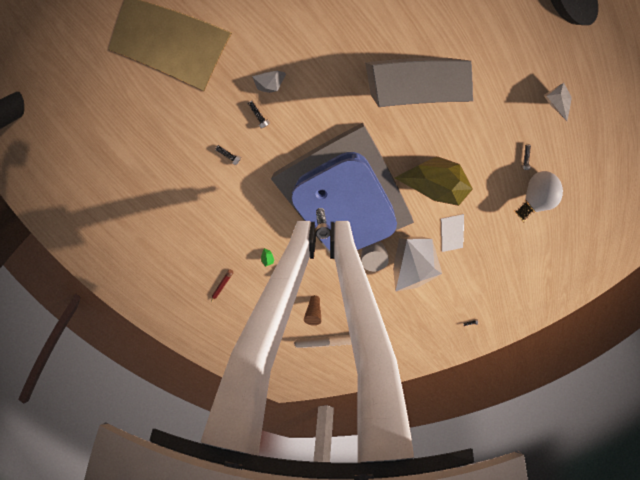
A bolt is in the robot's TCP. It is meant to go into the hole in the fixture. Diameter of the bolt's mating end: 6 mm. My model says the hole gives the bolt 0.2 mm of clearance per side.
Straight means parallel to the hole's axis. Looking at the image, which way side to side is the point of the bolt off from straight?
Left
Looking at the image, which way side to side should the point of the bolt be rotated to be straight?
Right
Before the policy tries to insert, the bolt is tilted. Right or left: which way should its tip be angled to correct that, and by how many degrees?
Right, 9 degrees
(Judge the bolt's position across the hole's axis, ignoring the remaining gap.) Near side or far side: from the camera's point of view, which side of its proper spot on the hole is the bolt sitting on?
Near side
